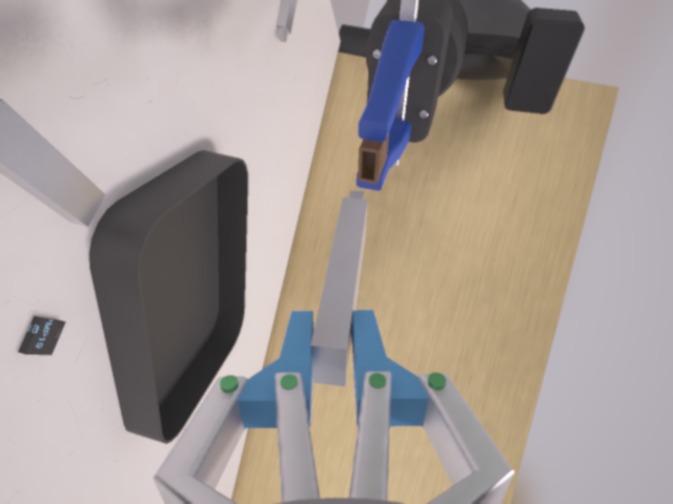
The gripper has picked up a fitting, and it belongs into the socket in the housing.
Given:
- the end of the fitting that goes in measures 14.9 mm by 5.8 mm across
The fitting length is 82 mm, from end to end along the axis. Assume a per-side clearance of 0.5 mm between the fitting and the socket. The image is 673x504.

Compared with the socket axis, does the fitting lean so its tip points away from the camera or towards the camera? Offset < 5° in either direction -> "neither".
Away
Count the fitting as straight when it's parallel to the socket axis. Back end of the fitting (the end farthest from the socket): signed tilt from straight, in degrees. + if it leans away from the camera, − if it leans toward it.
-6°
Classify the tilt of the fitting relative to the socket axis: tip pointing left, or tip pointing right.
Left
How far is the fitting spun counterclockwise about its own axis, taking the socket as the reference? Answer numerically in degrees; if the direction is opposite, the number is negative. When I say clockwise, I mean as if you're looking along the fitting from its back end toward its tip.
0
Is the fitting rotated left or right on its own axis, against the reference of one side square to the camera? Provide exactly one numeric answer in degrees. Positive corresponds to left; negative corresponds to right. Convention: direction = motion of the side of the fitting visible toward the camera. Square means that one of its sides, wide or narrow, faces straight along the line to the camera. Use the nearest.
6
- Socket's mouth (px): (368, 166)
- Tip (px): (356, 204)
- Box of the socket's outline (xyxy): [360, 150, 376, 180]
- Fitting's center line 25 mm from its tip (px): (350, 241)
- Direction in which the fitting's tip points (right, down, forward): [0.13, -0.67, 0.73]
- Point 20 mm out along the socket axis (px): (357, 190)
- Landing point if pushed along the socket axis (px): (371, 168)
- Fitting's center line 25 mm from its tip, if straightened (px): (340, 243)
